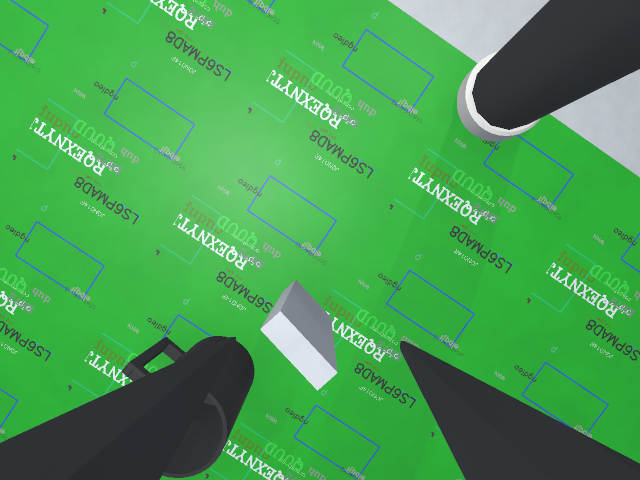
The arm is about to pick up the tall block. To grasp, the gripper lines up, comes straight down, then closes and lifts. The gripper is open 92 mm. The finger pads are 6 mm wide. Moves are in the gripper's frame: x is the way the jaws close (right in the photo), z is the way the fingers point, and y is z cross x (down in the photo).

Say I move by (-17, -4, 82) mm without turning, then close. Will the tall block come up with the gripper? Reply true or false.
false

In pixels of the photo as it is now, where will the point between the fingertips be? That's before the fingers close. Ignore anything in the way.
(299, 296)

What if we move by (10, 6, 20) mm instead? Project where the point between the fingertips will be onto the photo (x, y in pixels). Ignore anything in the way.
(333, 337)

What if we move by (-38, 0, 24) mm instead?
(260, 325)
